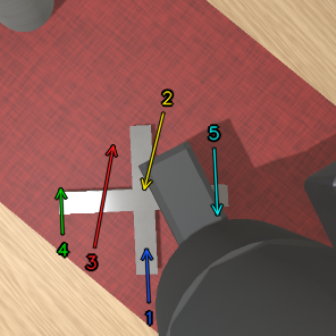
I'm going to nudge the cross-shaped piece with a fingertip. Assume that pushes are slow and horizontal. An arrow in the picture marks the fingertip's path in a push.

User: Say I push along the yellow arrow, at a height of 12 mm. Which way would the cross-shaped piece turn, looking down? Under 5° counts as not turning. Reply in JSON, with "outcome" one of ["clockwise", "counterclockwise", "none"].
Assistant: {"outcome": "counterclockwise"}
